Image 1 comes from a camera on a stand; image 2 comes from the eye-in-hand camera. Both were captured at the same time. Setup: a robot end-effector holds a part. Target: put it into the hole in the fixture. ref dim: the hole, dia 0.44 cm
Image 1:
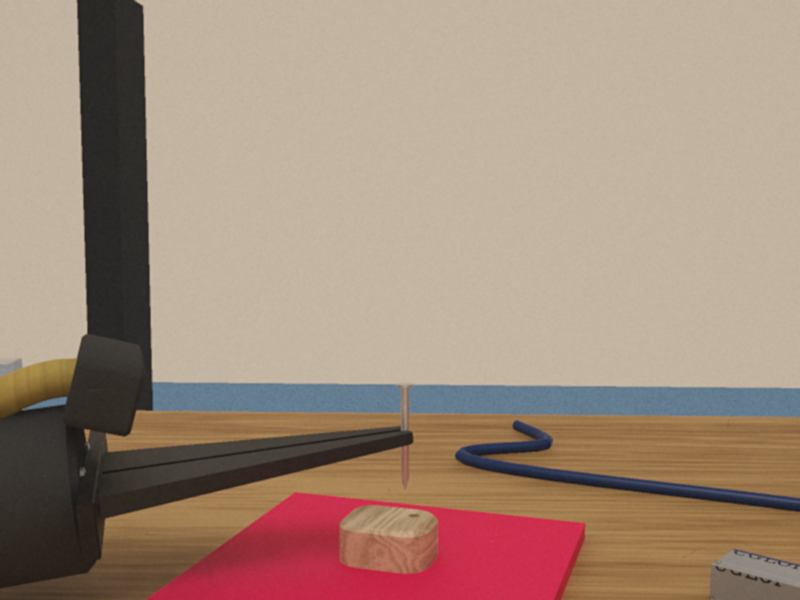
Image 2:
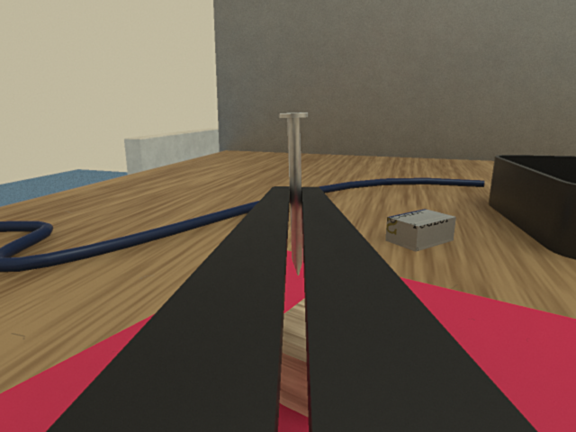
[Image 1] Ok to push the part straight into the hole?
Not yet. Tilt the part's top 2.1° nearer to the camera, pivoting on its bottom. Move the part 3.5 mm to the right and 9.8 mm nearer to the camera. Then guide it straight in.
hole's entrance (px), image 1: (413, 515)
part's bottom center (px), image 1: (405, 489)
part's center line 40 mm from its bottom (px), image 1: (404, 390)
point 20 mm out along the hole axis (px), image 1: (414, 465)
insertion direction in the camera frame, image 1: [-0.01, 0.99, 0.12]
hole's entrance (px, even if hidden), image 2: (335, 299)
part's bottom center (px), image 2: (298, 275)
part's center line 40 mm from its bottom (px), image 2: (293, 124)
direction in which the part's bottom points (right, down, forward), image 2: [0.03, 0.97, 0.26]
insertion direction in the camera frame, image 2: [0.00, 0.97, 0.26]
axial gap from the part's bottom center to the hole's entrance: 7.5 mm
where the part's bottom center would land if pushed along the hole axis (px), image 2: (297, 299)
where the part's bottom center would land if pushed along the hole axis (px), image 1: (405, 507)
